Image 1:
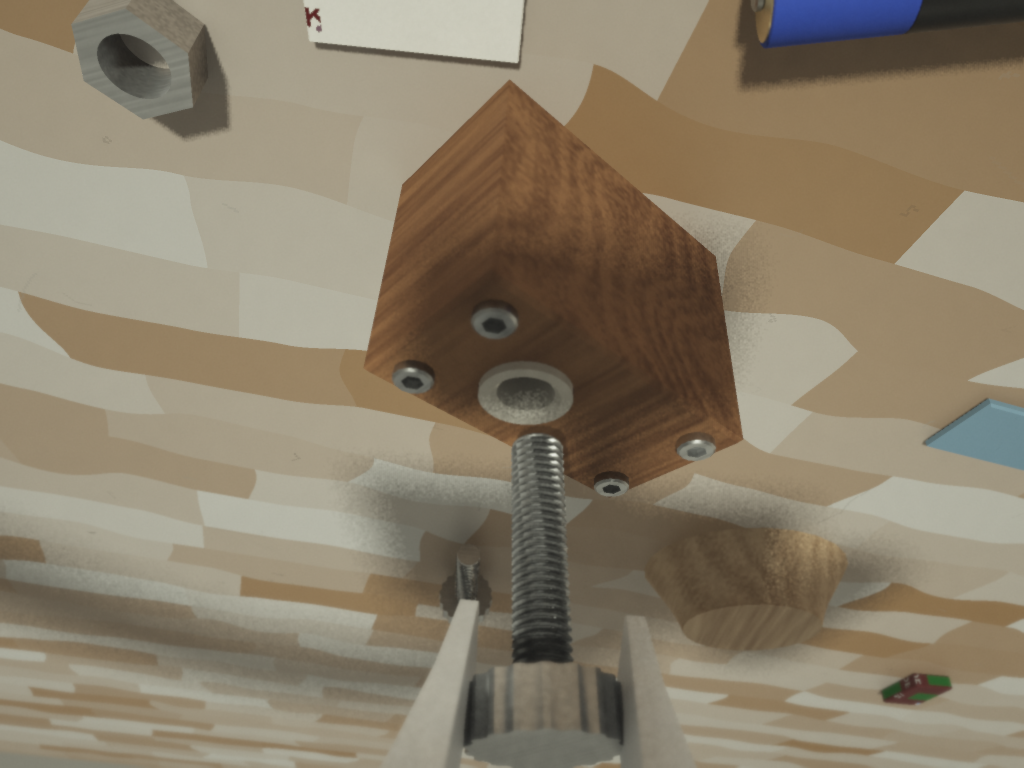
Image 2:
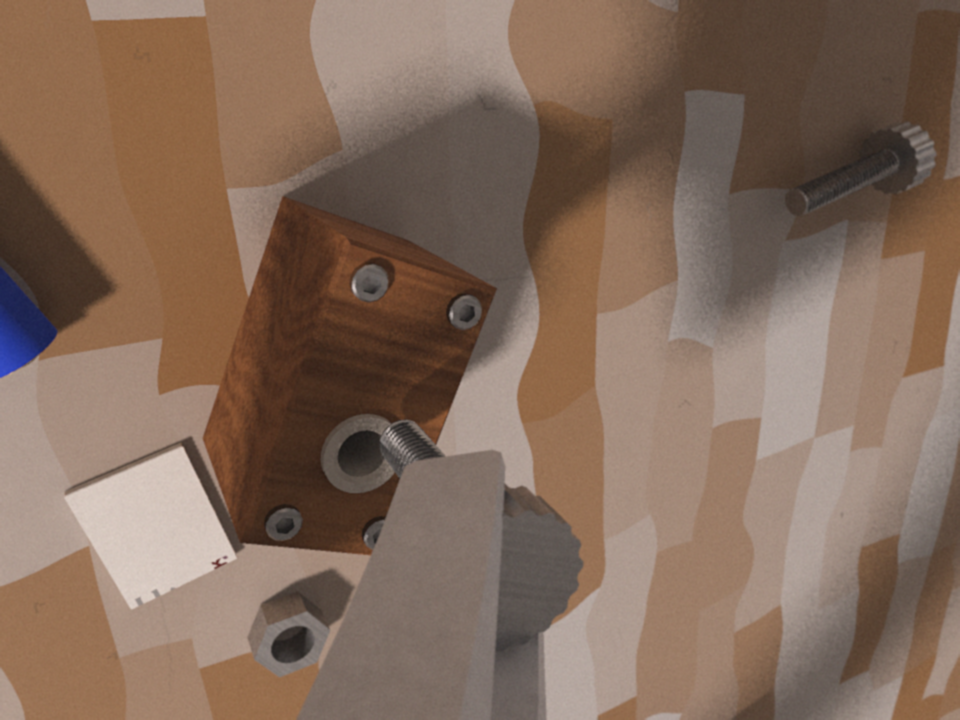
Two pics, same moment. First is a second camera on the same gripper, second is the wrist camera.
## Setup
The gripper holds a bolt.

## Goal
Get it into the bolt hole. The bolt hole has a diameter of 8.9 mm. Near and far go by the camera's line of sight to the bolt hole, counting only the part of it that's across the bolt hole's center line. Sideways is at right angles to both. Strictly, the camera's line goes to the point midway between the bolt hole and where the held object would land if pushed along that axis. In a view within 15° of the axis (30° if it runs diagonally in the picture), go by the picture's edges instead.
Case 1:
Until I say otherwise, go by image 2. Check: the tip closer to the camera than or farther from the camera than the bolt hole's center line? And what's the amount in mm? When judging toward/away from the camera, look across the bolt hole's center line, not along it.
1 mm closer
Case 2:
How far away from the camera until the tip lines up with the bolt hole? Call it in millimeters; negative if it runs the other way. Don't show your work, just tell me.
1
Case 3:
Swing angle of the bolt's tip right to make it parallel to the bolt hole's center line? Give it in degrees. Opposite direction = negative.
-1
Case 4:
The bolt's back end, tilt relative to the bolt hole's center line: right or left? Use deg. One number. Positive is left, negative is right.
1
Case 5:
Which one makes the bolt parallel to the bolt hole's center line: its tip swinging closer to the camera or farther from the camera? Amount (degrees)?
3° closer
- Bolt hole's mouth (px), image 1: [525, 398]
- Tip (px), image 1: [536, 446]
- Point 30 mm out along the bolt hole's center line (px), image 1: [515, 590]
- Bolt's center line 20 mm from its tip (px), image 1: [540, 568]
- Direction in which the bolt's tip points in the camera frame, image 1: [0.00, -0.78, 0.62]
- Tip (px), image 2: [401, 440]
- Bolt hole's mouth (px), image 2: [364, 455]
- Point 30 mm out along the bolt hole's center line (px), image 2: [433, 549]
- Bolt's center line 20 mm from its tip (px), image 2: [444, 494]
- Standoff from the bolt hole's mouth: 5 mm
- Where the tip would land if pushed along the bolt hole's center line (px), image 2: [391, 429]
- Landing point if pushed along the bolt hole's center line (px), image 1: [537, 421]
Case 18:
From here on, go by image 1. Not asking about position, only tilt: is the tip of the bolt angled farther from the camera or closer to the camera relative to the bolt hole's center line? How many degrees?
2° farther
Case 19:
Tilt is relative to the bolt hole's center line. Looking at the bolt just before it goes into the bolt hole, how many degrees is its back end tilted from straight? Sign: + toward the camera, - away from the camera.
+2°
